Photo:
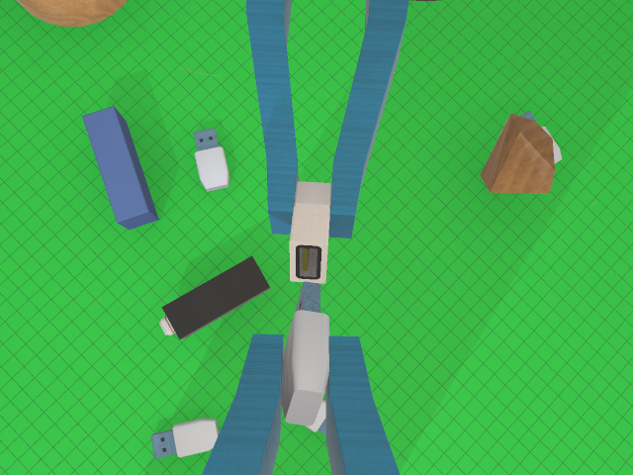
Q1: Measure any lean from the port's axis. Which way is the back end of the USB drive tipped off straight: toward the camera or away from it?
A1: The back end is tipped toward the camera.
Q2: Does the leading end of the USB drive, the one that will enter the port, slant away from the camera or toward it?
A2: away
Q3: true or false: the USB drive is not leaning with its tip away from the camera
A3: false
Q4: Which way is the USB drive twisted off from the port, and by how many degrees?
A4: Clockwise, 10.8°
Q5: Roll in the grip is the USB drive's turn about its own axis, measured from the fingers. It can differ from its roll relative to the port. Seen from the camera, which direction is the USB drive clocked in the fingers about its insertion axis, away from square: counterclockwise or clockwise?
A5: clockwise
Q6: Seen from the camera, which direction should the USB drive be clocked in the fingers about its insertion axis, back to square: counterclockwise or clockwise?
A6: counterclockwise
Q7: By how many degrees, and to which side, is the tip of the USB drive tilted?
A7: 2.3° to the left
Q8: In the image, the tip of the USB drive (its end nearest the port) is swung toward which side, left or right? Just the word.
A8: left
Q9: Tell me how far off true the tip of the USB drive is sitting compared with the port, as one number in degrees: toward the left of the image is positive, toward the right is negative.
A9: 2.3°
